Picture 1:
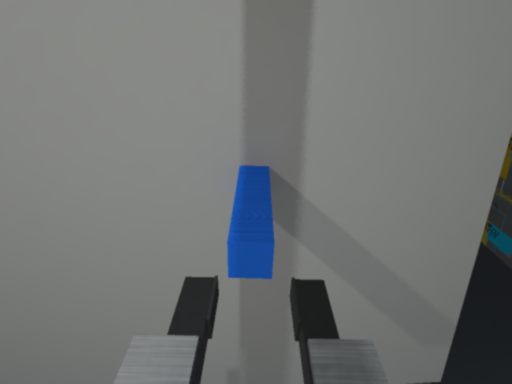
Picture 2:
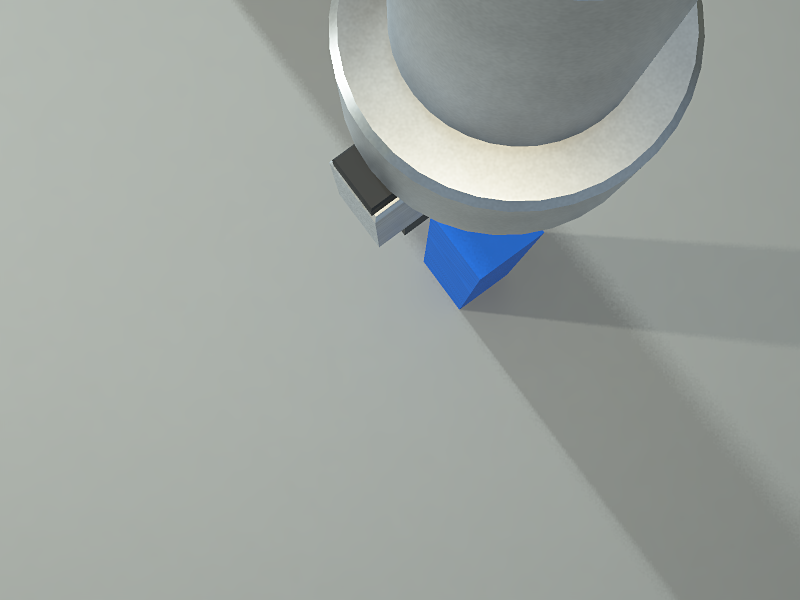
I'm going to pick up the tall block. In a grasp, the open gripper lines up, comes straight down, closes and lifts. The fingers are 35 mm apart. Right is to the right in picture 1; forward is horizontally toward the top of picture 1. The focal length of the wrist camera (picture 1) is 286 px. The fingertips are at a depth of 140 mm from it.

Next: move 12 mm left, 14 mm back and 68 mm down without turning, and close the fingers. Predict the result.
A finger hits the tall block on the way in.

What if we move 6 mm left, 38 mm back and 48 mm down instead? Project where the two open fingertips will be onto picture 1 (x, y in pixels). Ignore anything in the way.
(221, 272) and (271, 273)

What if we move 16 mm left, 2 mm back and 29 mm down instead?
(198, 249) and (258, 250)
